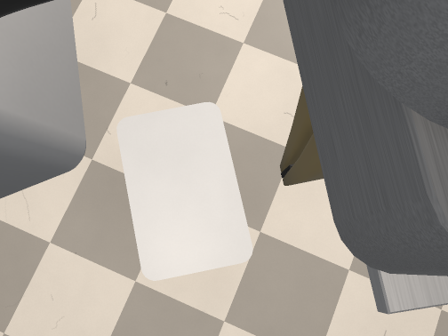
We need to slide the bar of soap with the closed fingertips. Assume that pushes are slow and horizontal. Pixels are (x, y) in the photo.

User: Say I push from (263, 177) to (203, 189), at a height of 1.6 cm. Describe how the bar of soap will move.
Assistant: It slides along with almost no turn.
